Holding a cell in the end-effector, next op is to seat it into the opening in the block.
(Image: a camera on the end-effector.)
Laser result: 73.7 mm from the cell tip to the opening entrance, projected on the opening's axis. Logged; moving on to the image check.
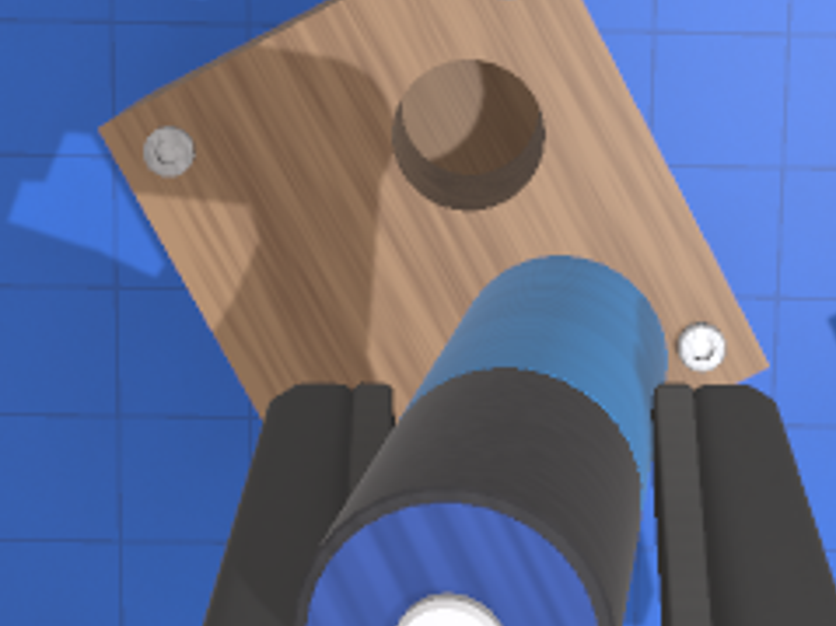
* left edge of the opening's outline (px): (392, 135)
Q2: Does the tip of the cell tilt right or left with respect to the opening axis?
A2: right
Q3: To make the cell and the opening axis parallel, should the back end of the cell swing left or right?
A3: right
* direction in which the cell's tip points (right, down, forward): [0.12, -0.18, 0.98]
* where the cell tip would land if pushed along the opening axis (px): (535, 186)
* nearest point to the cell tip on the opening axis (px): (459, 280)
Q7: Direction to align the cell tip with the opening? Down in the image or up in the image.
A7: up
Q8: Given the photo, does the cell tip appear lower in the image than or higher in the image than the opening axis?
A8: lower
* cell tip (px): (562, 357)
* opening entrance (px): (468, 135)
